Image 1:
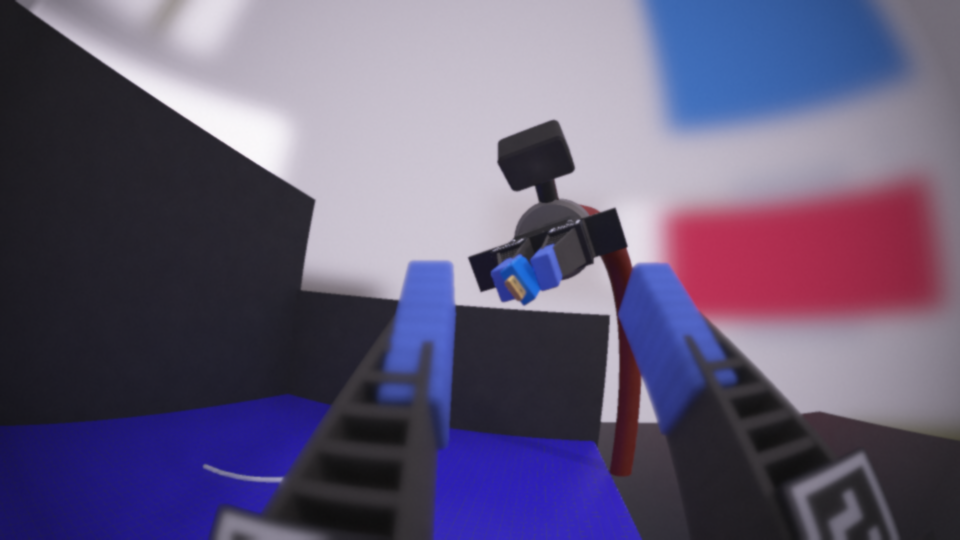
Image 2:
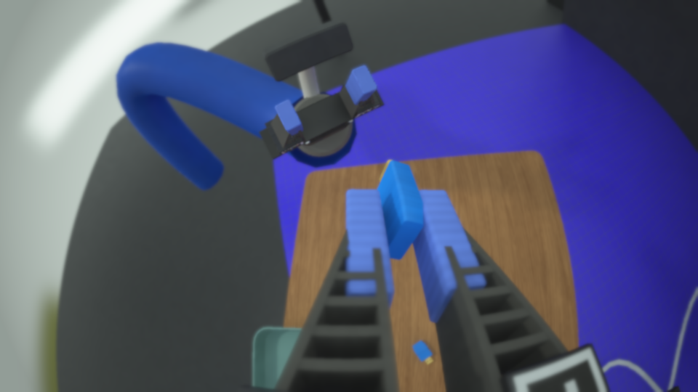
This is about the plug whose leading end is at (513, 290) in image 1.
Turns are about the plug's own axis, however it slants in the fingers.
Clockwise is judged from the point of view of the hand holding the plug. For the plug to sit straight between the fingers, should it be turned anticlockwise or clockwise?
Anticlockwise

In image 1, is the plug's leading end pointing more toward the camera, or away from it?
Toward
